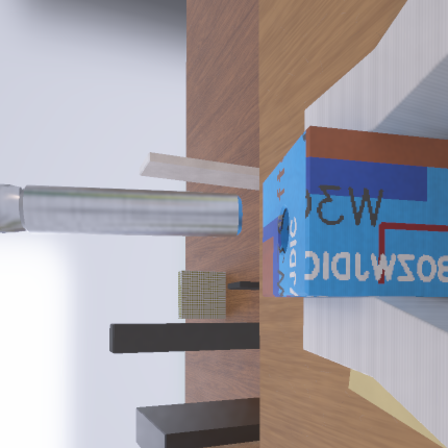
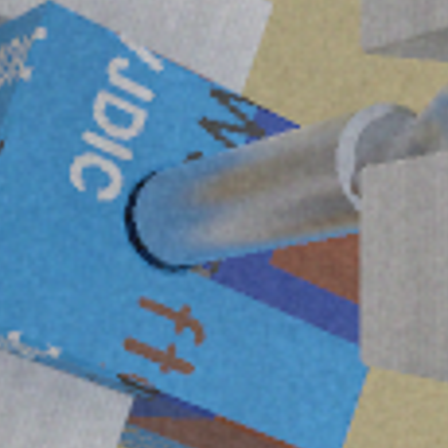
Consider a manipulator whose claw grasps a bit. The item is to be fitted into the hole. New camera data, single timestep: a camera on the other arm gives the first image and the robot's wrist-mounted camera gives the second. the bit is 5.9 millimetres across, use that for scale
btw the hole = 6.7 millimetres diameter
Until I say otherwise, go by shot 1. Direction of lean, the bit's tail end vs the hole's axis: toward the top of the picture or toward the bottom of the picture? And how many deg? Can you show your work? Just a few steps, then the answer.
Leading end at (239, 215)
20 mm back along its center line: (82, 210)
If it were straight, that would be at (82, 207)
The difference has a component of 3.6 px toward the bottom of the picture
At about 7.99 px/mm, that's 3.6 / 7.99 = 0.5 mm
Its tail end leans asin(0.5 / 20) = 1° that way, so its leading end points toward the top of the picture
So: down, 1°
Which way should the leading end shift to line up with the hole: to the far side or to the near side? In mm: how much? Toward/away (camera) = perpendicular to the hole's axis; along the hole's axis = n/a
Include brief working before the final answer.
Shot 1: leading end at (239, 215), hole at (283, 230)
Shot 2: leading end at (176, 217), hole at (175, 219)
Let g be the gap along the axis, d the offset away from shot 1's camera, and s the offset downward in shot 1
s ≈ -1.8 mm
In shot 1 it looks 6.1 mm out along the axis: 0.98 g + 0.22 d = 6.1
In shot 2 it looks -0.1 mm across the axis (down is positive): 0.67 d - 0.75 s = -0.1
Solving: g = 6.7 mm, d = -2.2 mm
So: far side, 2.2 mm
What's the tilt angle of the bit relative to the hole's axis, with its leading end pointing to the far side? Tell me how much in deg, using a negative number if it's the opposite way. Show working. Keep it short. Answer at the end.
Leading end at (239, 215)
20 mm back along its center line: (82, 210)
If it were straight, that would be at (82, 207)
The difference has a component of 0.3 px to the near side
At about 1.31 px/mm, that's 0.3 / 1.31 = 0.2 mm
Its tail end leans asin(0.2 / 20) = 1° that way, so its leading end points to the far side
So: 1
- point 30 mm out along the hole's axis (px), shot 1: (58, 220)
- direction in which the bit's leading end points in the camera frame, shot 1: [0.96, -0.02, 0.27]
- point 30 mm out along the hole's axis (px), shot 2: (411, 176)
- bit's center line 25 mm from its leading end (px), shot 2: (379, 166)
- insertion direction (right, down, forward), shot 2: [-0.47, -0.01, 0.88]
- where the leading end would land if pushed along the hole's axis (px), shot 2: (134, 225)
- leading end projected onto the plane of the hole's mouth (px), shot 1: (287, 217)
